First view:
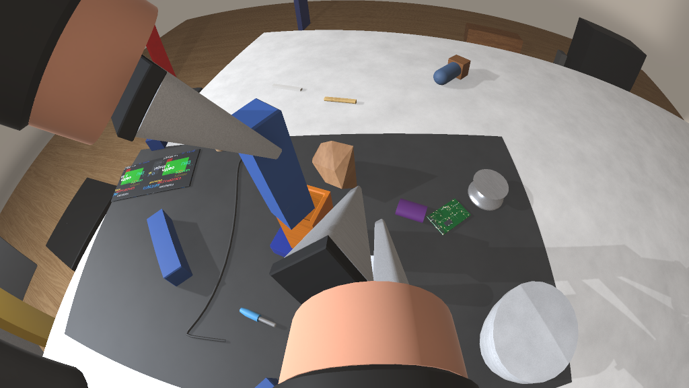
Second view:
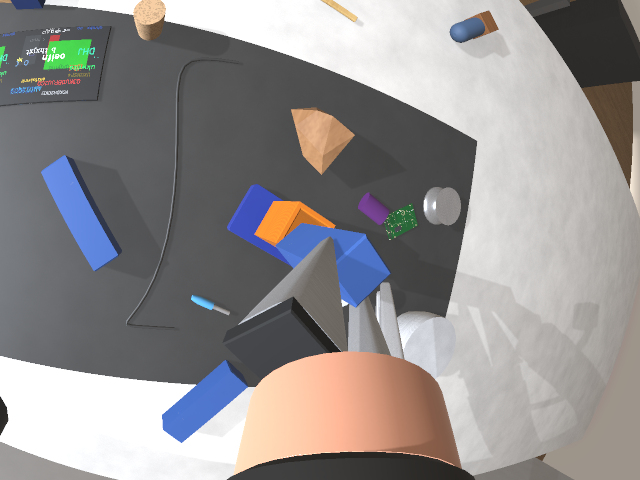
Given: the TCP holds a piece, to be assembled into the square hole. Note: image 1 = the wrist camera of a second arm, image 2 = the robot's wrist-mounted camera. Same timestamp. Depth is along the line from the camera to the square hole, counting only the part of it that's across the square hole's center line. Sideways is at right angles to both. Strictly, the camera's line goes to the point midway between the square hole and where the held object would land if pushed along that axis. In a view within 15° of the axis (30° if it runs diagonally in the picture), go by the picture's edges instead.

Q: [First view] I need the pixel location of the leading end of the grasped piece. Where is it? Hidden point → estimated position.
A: (293, 211)
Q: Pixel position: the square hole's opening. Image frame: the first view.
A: (302, 202)
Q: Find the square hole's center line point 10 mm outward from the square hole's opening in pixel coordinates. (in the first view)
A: (300, 194)
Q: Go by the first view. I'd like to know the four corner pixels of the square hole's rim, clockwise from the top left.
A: (295, 185), (323, 194), (309, 219), (281, 210)
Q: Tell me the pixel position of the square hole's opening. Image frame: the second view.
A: (306, 233)
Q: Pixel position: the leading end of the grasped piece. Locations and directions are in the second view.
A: (298, 247)
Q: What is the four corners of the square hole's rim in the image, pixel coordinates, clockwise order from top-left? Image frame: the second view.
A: (301, 209), (328, 227), (312, 257), (283, 240)
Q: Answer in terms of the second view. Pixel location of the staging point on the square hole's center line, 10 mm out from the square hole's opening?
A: (312, 235)
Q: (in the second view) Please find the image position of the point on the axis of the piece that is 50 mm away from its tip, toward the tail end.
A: (325, 257)
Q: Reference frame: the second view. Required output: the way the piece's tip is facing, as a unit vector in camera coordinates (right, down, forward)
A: [-0.36, -0.12, 0.92]
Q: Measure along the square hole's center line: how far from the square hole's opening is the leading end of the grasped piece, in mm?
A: 3 mm
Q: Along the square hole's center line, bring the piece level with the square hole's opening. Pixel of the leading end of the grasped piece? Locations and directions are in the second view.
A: (297, 246)
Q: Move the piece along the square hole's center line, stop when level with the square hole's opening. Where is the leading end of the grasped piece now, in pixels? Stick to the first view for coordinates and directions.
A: (293, 212)
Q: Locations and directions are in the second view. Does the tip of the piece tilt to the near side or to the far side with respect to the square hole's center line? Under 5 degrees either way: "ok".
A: ok
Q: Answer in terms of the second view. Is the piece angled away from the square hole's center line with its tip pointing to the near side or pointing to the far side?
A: Far side
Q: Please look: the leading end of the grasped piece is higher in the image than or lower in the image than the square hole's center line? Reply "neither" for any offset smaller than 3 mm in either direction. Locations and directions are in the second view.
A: Lower
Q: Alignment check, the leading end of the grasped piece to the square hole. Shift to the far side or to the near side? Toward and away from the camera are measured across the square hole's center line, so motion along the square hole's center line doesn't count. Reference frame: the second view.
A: Far side
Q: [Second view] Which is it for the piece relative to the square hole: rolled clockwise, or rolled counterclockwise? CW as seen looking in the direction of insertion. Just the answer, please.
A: Clockwise
